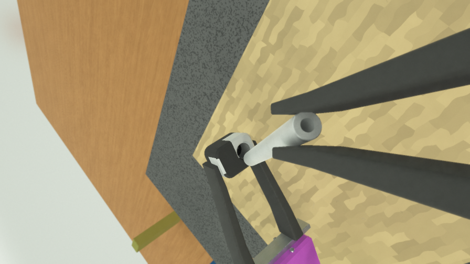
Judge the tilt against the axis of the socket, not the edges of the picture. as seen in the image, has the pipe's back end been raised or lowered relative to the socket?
it's been raised.
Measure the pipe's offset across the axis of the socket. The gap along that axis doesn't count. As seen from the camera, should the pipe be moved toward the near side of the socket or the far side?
near
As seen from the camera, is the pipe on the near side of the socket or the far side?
far
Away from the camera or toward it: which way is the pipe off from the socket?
away
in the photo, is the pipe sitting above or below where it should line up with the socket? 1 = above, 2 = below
2
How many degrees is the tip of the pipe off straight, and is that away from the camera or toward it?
24.1°, away from the camera
